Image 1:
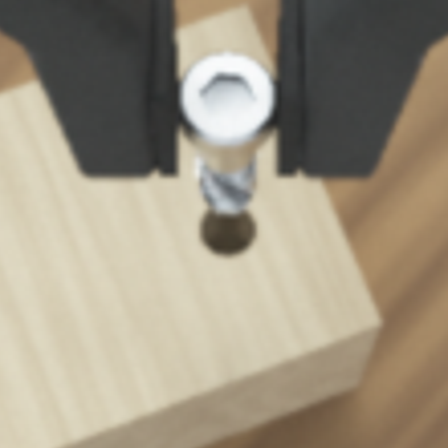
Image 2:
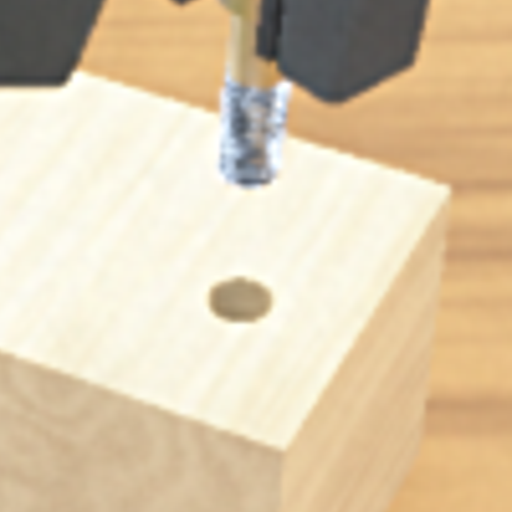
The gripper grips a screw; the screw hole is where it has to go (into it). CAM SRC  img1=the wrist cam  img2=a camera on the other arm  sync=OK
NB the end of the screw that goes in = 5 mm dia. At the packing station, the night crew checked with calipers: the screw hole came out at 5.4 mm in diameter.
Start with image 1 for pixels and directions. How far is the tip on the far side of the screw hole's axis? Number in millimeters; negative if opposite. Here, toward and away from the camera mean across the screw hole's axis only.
0.1

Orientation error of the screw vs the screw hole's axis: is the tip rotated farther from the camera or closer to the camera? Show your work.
If it were straight, the screw would be seen about 17° from end-on
It's seen about 21° from end-on
Its tail end leans 21 - 17 = 4° farther from the camera, so its tip points closer to the camera
Answer: Closer
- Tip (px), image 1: (227, 187)
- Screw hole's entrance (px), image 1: (227, 229)
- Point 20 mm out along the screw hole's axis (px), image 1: (227, 165)
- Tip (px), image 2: (247, 172)
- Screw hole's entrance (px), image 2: (240, 300)
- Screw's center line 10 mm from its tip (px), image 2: (259, 66)
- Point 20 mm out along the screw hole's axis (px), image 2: (250, 105)
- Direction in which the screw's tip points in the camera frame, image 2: [-0.01, 0.75, 0.66]
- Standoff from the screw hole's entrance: 13.4 mm
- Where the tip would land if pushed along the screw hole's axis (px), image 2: (240, 299)
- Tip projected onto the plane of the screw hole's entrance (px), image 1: (227, 228)

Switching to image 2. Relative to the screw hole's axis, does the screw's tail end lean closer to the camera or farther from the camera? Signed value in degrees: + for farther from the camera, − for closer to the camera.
3

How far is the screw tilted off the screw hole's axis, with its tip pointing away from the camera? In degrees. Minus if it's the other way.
-3
